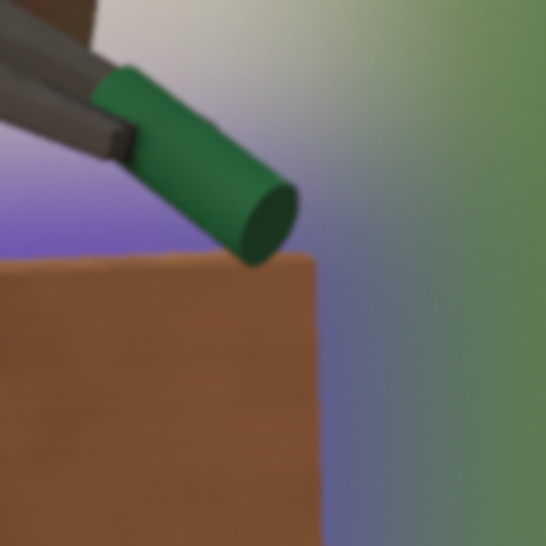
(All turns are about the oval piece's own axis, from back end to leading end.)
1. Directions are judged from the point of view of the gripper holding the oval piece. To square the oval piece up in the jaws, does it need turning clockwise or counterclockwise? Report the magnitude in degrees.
clockwise, 15°

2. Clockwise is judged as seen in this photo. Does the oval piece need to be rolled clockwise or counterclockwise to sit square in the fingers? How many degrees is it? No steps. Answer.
counterclockwise, 15°

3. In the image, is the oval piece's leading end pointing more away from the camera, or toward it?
toward

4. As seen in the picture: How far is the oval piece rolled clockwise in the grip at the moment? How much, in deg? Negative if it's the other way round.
15

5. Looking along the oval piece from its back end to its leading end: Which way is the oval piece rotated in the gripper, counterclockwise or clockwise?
counterclockwise
